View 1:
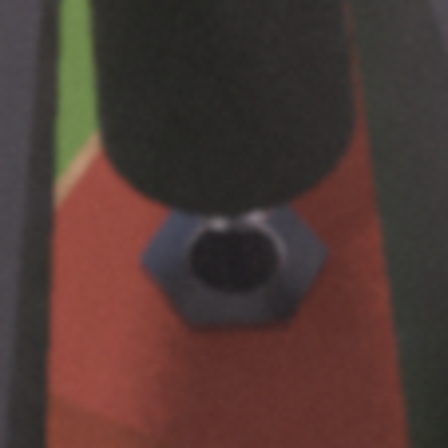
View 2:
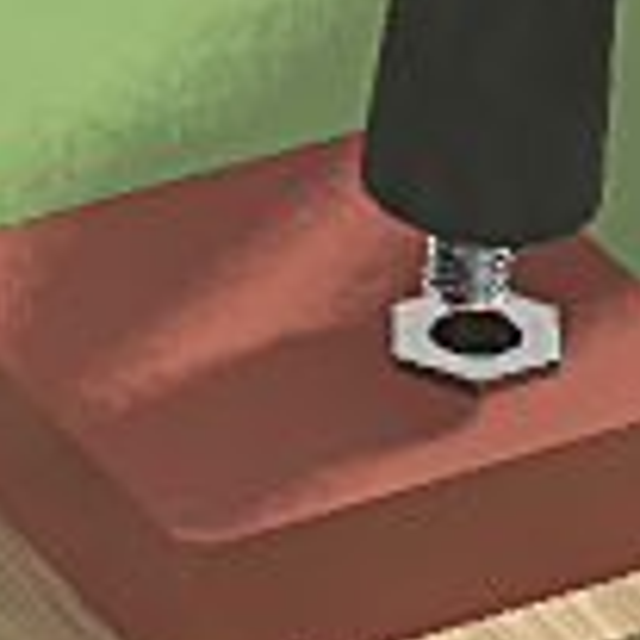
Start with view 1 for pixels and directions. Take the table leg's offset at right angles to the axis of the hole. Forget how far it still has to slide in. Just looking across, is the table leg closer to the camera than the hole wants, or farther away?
farther away
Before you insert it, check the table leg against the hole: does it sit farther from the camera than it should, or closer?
Farther
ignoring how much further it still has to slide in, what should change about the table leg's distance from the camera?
make it closer
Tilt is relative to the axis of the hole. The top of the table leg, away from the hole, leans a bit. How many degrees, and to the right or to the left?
5.4° to the left
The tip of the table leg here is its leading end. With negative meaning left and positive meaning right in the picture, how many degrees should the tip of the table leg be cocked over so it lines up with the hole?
-5.4°
